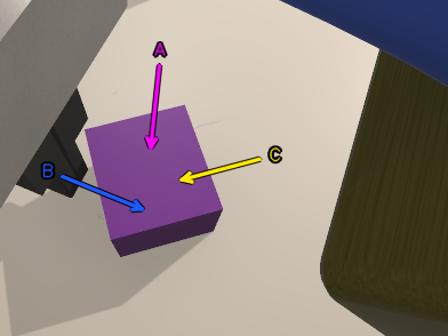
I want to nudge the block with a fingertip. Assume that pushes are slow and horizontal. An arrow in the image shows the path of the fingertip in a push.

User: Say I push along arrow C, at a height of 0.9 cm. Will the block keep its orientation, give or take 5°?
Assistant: Yes
